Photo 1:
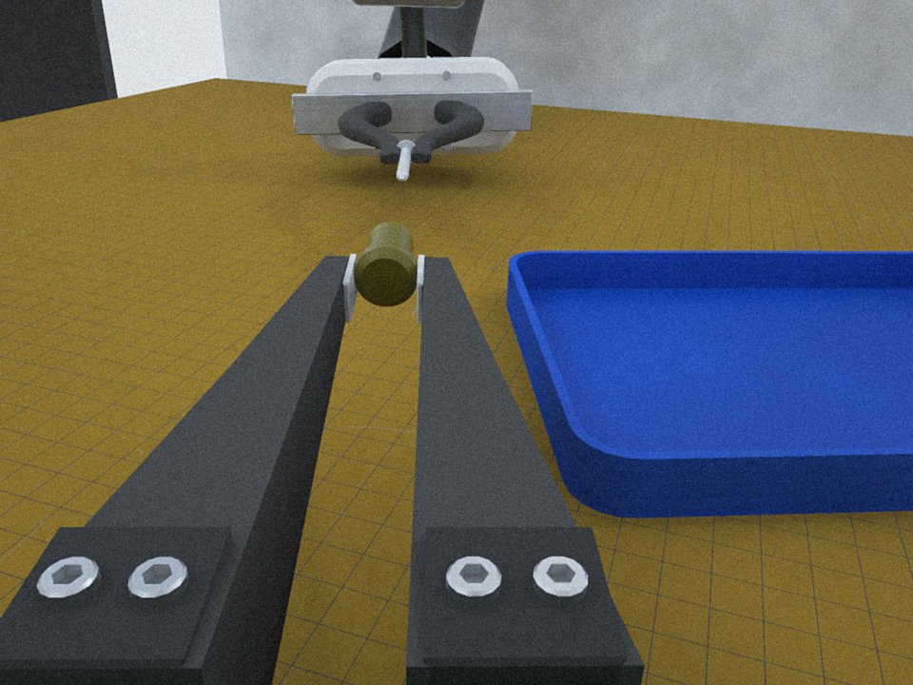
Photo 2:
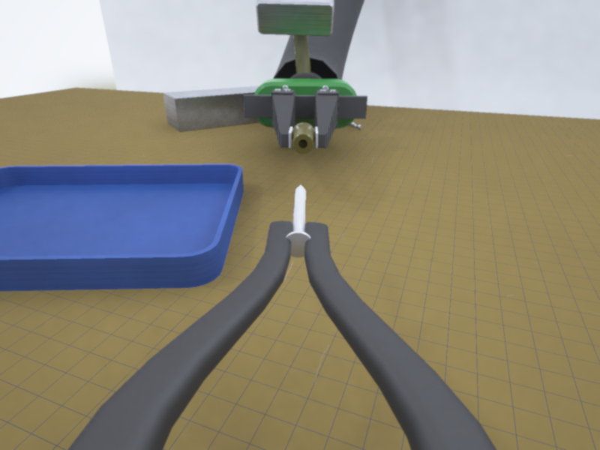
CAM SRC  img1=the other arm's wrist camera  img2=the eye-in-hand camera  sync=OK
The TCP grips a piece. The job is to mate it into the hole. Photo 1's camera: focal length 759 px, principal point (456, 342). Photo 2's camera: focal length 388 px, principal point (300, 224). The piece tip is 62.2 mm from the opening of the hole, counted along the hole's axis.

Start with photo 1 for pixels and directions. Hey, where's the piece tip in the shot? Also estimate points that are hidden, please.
(401, 179)
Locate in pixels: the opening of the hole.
(391, 242)
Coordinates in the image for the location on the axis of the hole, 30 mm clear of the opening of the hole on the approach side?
(396, 206)
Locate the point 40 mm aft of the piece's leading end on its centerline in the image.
(405, 154)
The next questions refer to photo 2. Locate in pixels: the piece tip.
(300, 185)
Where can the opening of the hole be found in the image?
(303, 143)
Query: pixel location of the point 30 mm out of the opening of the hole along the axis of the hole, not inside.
(302, 159)
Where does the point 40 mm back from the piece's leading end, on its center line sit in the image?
(298, 235)
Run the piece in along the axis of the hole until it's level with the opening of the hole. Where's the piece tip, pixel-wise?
(302, 146)
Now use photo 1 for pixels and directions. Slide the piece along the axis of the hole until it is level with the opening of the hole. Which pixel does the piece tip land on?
(391, 247)
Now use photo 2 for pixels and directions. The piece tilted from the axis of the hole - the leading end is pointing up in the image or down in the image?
Up
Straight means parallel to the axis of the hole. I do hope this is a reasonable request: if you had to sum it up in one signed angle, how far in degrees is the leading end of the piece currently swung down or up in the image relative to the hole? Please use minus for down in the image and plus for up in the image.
+3°
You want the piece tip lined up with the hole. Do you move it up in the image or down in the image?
Up
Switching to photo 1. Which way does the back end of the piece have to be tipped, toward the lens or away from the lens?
Toward the lens
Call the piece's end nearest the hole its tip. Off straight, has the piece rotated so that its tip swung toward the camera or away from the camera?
Toward the camera
